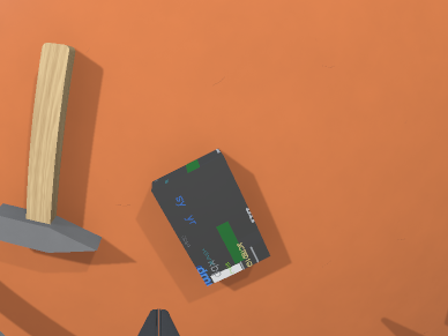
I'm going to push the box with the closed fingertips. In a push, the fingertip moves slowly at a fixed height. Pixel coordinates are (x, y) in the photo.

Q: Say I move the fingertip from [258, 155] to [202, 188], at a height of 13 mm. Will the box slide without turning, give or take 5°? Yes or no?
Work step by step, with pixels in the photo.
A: In the photo, it goes mostly left.
The center of mass is at [213, 220].
The push's line passes above the center of mass.
Pushing left, above the center of mass, turns it counterclockwise.
Answer: No
